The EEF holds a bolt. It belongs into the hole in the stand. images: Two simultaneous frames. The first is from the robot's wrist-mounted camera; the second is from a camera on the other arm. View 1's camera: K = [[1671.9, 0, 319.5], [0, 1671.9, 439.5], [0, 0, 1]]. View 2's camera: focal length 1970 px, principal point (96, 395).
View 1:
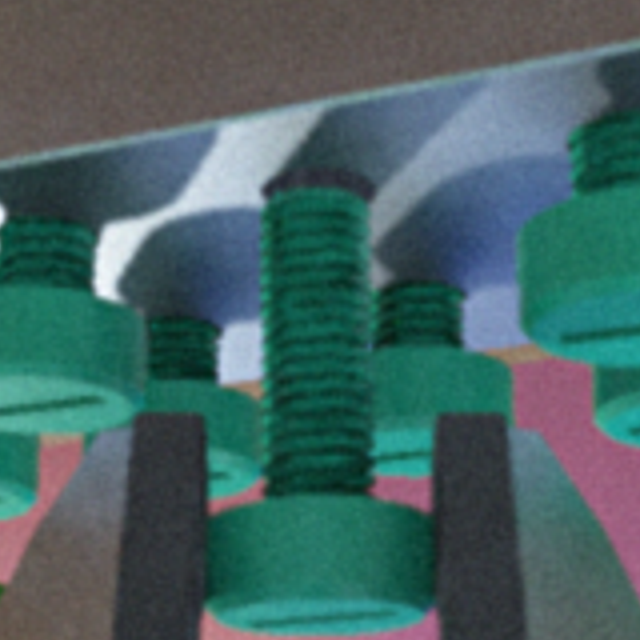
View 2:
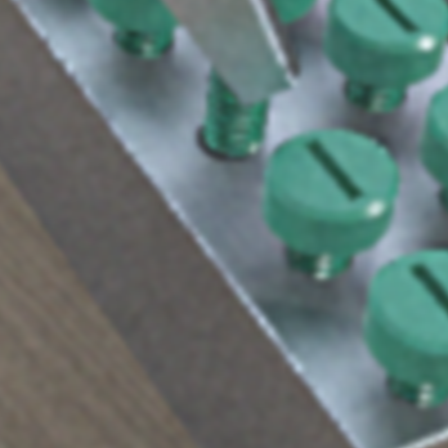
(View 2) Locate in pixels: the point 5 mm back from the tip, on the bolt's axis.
(237, 109)

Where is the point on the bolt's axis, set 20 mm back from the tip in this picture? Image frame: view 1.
(318, 428)

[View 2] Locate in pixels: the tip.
(234, 134)

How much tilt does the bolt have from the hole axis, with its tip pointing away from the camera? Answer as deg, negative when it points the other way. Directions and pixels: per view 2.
-1

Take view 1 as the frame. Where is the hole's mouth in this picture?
(318, 192)

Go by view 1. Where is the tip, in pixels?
(315, 209)

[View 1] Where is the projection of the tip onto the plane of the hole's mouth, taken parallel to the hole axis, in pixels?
(315, 196)

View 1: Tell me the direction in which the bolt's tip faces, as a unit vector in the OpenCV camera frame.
[-0.01, -0.96, 0.28]

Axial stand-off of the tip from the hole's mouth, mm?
1.2 mm

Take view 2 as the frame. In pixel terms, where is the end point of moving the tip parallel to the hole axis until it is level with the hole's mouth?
(233, 140)

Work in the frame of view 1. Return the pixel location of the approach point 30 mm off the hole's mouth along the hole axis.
(318, 527)

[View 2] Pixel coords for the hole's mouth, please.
(227, 139)

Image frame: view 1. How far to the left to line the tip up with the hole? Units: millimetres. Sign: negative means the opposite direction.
-0.3

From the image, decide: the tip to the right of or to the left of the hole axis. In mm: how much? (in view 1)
0.3 mm left

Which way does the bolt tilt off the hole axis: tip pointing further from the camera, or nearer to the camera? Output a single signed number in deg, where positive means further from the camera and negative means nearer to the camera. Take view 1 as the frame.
0
